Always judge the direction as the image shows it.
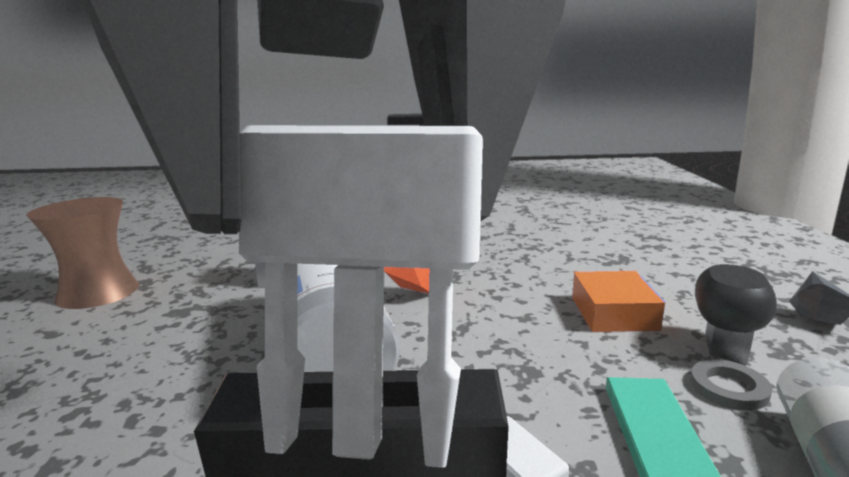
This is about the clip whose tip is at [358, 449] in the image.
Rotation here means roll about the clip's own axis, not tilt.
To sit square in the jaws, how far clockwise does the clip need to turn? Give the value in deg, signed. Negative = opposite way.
-28.4
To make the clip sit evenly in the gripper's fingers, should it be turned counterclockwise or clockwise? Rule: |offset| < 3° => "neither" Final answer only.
Counterclockwise
